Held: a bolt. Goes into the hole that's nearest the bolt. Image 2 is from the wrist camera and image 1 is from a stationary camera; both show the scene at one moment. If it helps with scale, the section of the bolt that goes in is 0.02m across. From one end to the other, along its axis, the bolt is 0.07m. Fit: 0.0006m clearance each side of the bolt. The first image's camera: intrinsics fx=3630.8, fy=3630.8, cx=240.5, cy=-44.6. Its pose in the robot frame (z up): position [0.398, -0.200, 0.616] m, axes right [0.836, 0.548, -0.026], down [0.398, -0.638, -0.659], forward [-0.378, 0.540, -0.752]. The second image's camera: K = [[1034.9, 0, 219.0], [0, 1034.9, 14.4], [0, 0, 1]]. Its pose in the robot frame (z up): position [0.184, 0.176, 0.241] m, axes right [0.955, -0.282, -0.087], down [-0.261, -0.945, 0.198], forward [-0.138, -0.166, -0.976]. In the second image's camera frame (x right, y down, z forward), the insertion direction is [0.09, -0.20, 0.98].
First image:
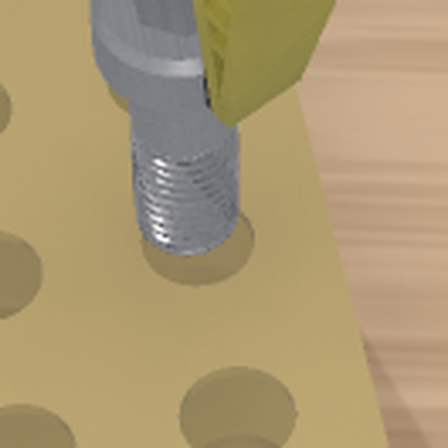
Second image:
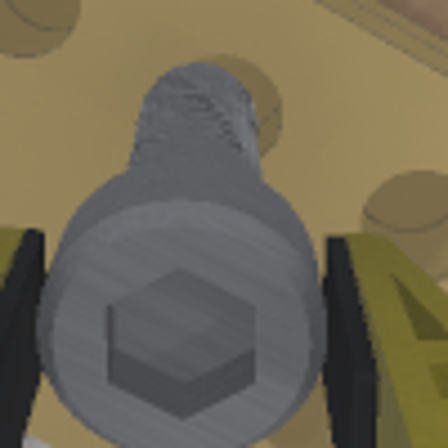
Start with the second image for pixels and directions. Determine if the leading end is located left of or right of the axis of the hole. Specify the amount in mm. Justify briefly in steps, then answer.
Leading end at [198, 116], hole at [222, 113]
Gap along the axis ≈ 4.2 mm
Pushed straight in, it lands at [201, 109]
Its miss has a component of 21.3 px left
Scale that way ≈ 5.75 px/mm
Offset = 21.3 / 5.75 = 3.7 mm
So: left, 3.7 mm
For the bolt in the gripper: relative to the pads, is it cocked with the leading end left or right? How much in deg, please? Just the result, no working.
0°
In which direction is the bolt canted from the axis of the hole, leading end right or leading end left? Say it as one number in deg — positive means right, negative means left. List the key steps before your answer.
Leading end at [198, 116]
50 mm back along its center line: [188, 253]
If it were straight, that would be at [155, 235]
The difference has a component of 37.0 px right
At about 8.12 px/mm, that's 37.0 / 8.12 = 4.6 mm
Its back end leans asin(4.6 / 50) = 5° that way, so its leading end points left
So: -5
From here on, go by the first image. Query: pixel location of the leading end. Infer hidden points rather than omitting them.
[187, 213]
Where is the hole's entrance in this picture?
[197, 240]
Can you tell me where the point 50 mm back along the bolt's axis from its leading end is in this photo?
[181, 62]
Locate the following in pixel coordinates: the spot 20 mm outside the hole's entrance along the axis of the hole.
[194, 174]
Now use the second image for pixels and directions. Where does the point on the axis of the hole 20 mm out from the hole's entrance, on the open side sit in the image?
[211, 151]
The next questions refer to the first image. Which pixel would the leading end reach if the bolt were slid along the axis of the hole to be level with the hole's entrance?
[188, 226]
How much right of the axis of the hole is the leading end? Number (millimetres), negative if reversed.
-1.6
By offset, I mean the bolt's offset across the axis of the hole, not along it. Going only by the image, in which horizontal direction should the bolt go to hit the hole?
Rightward
